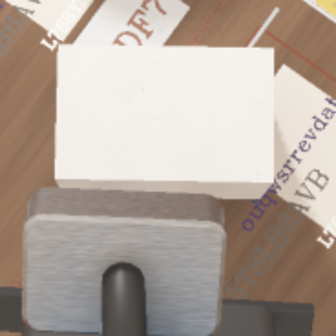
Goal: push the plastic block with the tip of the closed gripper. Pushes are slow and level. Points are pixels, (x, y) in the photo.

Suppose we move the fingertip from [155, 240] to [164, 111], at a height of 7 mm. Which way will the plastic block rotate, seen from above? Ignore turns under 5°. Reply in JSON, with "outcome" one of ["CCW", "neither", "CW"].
{"outcome": "neither"}
